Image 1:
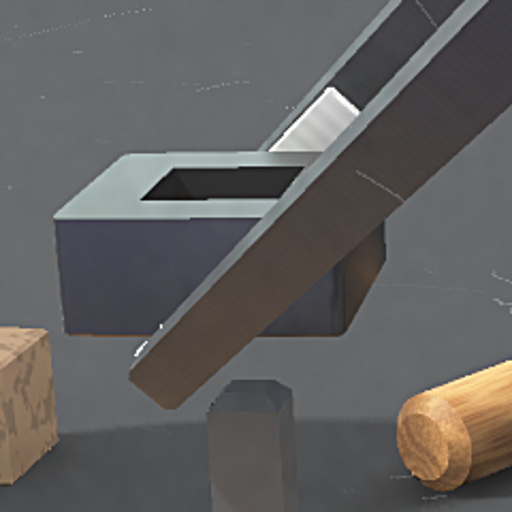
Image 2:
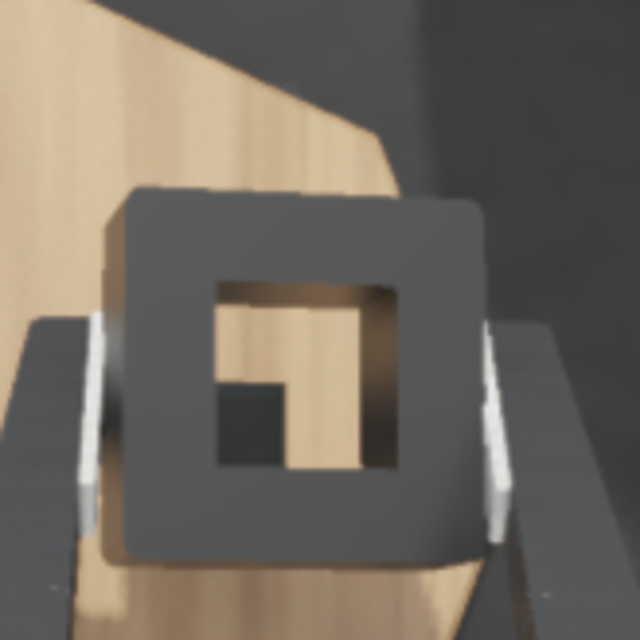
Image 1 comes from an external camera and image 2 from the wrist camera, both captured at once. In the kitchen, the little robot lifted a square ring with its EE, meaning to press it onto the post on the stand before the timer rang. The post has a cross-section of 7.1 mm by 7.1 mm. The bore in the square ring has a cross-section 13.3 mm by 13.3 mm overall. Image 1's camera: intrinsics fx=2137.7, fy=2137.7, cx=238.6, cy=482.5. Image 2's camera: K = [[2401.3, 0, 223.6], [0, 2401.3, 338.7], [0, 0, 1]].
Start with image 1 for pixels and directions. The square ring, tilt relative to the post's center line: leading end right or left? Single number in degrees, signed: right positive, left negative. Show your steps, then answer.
Leading end at (231, 296)
10 mm back along its center line: (224, 194)
If it were straight, that would be at (225, 194)
The difference has a component of 0.4 px left
At about 10.55 px/mm, that's 0.4 / 10.55 = 0.0 mm
Its tail end leans asin(0.0 / 10) = 0° that way
=> 0
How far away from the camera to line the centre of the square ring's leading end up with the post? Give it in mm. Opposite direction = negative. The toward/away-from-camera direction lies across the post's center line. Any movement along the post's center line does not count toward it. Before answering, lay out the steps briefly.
Image 1: leading end at (231, 296), post at (248, 386)
Image 2: leading end at (274, 394), post at (248, 423)
Let g be the gap along the axis, d the offset away from image 1's camera, and s the offset to the right in image 1
s ≈ -1.2 mm
In image 1 it looks 8.7 mm out along the axis: 0.95 g + 0.3 d = 8.7
In image 2 it looks 2.8 mm out along the axis: 0.24 g + 0.94 d - 0.25 s = 2.8
Solving: g = 9.0 mm, d = 0.3 mm
=> -0.3
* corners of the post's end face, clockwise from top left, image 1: (232, 379), (273, 379), (265, 392), (223, 392)
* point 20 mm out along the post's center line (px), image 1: (236, 184)
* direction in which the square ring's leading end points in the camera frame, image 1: [0.06, 0.93, 0.36]
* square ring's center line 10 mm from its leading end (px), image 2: (304, 377)
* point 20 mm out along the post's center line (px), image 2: (308, 392)
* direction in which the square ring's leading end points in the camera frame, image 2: [-0.19, 0.15, 0.97]
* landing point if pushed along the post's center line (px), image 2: (248, 408)
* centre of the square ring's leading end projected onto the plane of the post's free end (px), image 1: (237, 385)
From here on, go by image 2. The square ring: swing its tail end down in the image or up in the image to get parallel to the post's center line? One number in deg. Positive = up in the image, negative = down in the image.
0
